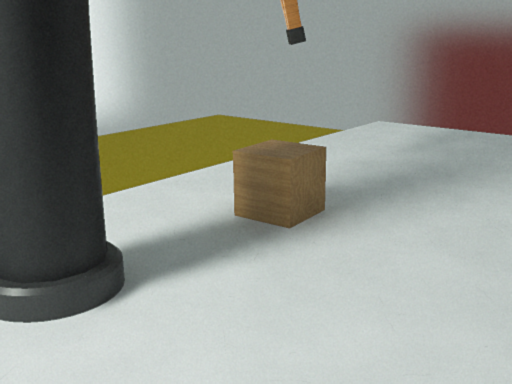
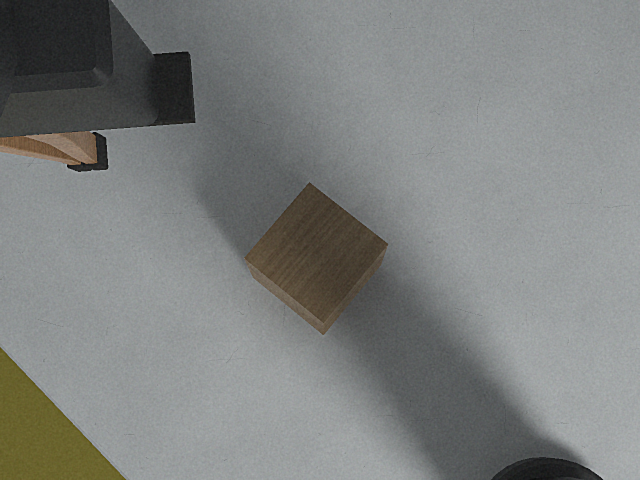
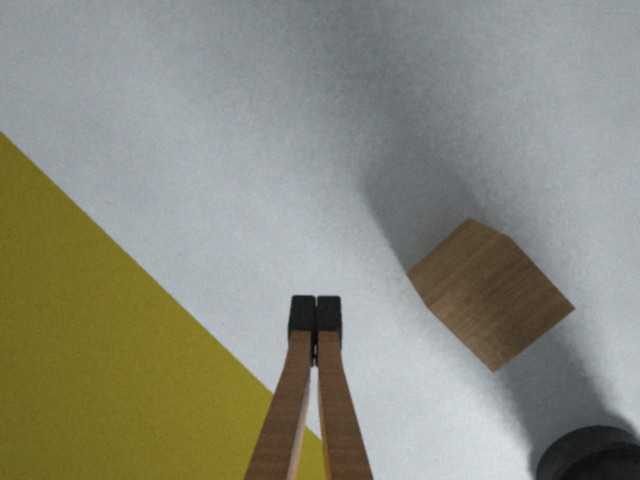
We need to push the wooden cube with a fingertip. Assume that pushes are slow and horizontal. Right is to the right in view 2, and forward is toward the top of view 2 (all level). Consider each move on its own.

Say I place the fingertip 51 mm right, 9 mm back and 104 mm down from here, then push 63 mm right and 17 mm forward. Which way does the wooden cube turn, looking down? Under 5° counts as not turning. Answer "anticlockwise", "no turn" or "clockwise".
clockwise

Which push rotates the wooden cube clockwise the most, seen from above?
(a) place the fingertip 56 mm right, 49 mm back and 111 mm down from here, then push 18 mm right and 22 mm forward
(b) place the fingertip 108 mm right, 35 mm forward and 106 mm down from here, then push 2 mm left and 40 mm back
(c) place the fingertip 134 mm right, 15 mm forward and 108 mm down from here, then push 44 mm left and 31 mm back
(a)

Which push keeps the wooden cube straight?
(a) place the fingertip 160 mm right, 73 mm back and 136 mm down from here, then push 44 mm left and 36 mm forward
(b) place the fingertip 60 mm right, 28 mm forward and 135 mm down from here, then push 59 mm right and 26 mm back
(a)
